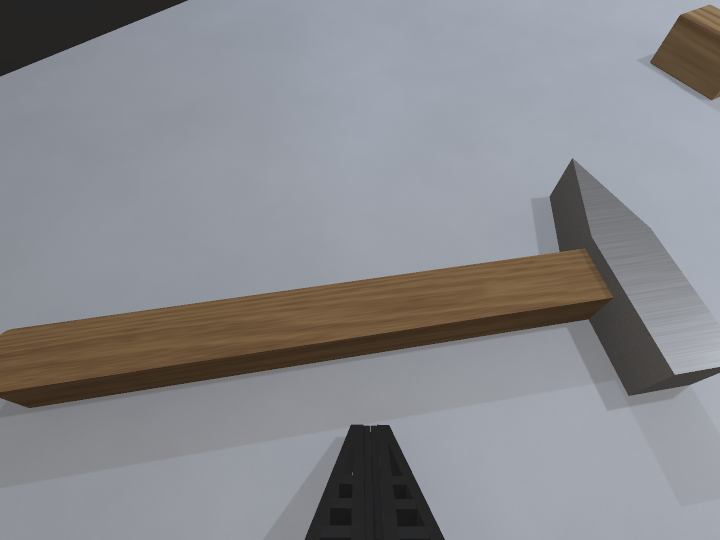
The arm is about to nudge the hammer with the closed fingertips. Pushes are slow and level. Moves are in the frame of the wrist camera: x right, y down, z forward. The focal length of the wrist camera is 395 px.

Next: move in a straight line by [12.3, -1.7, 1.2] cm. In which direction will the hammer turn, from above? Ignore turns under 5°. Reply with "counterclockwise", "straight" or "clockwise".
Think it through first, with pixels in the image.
The push goes from [369, 435] to [700, 374].
In the image, it goes mostly right.
The center of mass is at [586, 288]. Projected to the push's height, it's at [580, 294].
The push's line passes below the center of mass.
Pushing right, below the center of mass, turns it counterclockwise.
Answer: counterclockwise
